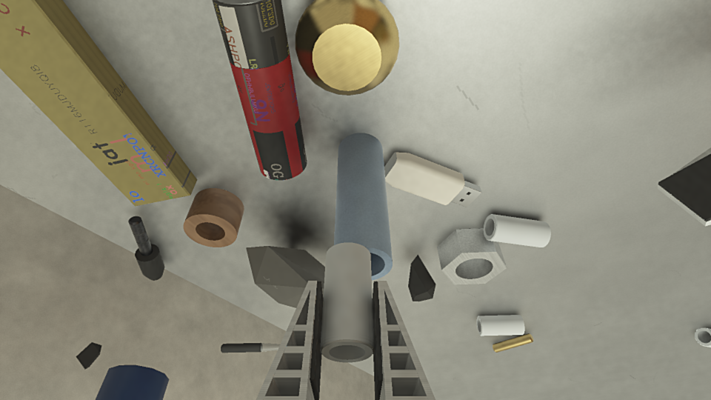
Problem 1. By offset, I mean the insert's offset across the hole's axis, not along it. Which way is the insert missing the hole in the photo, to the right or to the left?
It's missing it to the left.

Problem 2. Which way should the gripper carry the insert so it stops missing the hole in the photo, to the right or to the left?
It should carry it to the right.

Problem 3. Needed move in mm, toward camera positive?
-10.1 mm
